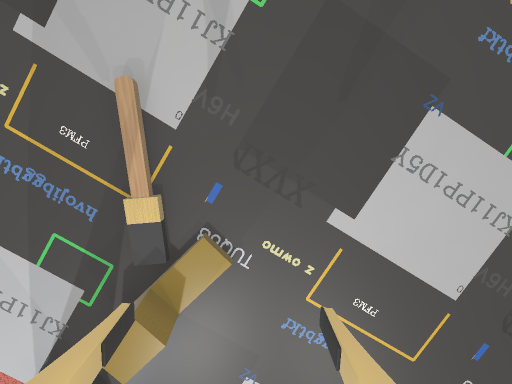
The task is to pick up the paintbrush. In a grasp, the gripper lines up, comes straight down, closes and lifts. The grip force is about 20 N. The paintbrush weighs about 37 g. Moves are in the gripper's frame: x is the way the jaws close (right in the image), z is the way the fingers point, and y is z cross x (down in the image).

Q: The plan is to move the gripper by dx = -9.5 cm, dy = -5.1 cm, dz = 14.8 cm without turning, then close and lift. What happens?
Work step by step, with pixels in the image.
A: Open fingertips: [94, 183] and [198, 186]
Their height above the table: 0.3 cm
Way in: clear.
The fingers overlap it by 0.9 cm from their tips.
Width at the pads: 1.8 cm
Once gripped, the pads press on it head-on.
Weight: about 37 g
Center of mass: [141, 188], 0.3 cm horizontally from the middle of where it's gripped
The pads can hold that.
Answer: It's held firmly, and lifts cleanly.

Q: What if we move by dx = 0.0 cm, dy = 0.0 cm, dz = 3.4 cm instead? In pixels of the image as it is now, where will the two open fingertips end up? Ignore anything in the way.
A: [153, 284] and [308, 288]

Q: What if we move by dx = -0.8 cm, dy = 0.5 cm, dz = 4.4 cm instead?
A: [146, 283] and [294, 287]

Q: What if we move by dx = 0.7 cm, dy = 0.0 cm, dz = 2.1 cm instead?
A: [158, 293] and [323, 297]

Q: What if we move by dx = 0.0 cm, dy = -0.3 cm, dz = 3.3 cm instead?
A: [152, 280] and [309, 284]
